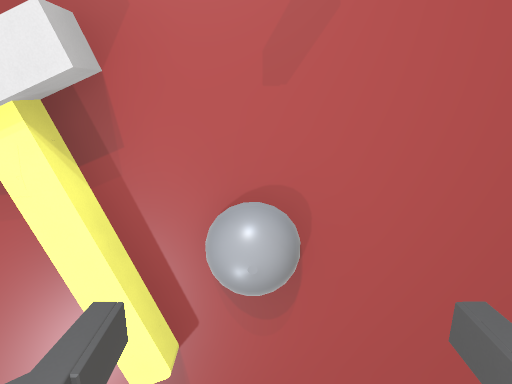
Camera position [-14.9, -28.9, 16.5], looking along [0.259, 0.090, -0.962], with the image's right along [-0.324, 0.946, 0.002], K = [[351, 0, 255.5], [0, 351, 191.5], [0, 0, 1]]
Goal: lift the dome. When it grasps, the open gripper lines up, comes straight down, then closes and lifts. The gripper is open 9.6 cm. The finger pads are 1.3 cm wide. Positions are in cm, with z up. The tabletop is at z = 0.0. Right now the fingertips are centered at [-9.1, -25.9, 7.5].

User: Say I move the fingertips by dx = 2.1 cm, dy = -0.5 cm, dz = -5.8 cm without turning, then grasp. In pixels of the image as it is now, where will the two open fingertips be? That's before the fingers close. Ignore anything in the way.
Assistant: [149, 276] and [354, 277]

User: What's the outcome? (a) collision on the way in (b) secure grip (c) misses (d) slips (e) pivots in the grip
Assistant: d

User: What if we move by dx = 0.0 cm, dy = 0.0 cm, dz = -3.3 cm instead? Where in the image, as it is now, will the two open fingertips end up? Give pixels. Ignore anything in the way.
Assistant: [156, 268] and [405, 268]

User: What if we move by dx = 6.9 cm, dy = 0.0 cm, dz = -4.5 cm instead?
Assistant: [126, 380] and [331, 380]

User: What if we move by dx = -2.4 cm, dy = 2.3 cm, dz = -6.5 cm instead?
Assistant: [237, 204] and [445, 205]

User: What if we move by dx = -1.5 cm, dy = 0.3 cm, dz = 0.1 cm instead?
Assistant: [149, 282] and [488, 282]

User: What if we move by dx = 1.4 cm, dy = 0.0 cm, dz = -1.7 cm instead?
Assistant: [134, 323] and [406, 323]

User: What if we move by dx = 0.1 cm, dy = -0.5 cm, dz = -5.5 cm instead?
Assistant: [158, 242] and [373, 242]
